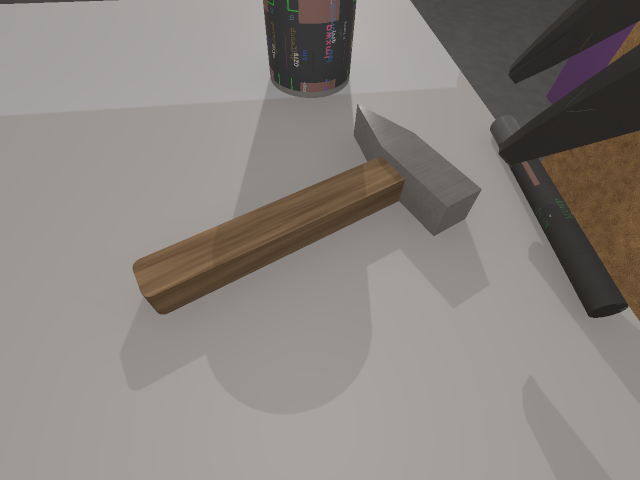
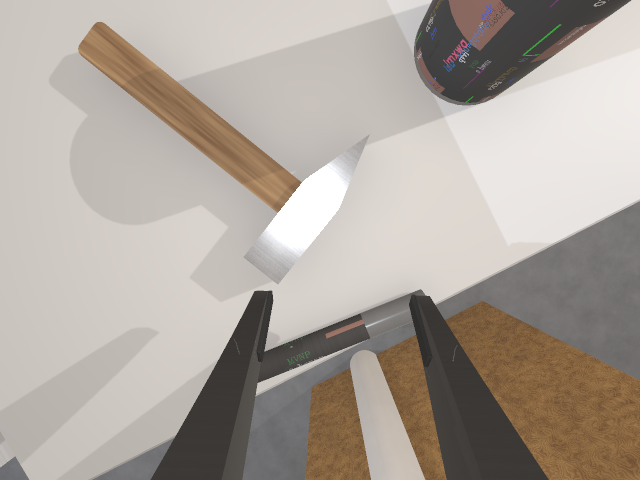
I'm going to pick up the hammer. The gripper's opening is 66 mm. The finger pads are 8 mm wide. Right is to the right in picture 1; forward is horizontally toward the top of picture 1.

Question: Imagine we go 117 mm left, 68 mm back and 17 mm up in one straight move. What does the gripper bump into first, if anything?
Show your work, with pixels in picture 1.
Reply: Path of the gripper's tip: (507, 111) to (269, 175)
Height above the table: 50 mm to 67 mm
Nothing is in the way.
Answer: Nothing
